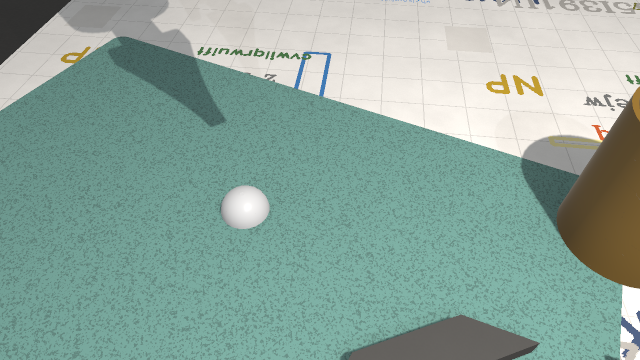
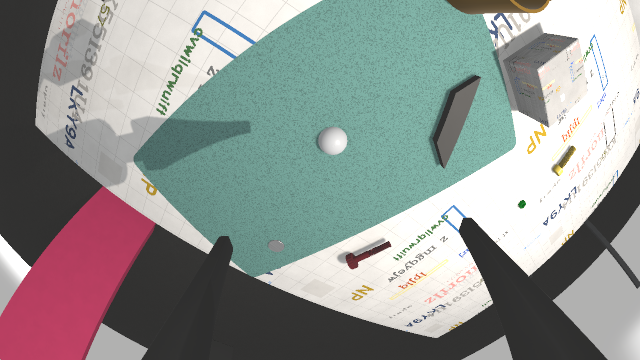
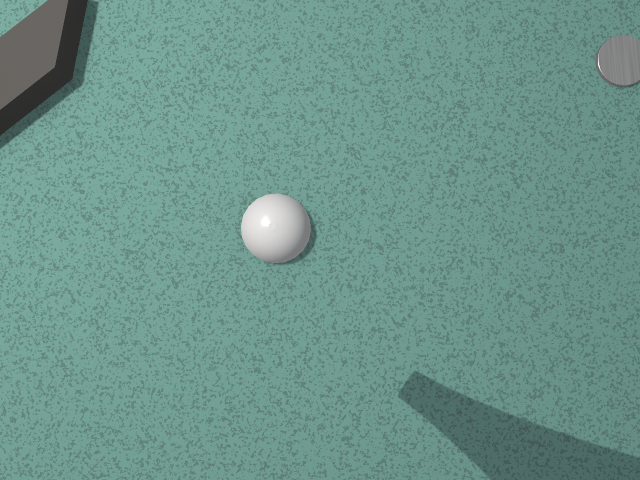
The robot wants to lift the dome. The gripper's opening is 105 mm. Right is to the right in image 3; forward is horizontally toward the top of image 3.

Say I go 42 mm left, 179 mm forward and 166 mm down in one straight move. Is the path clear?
Yes
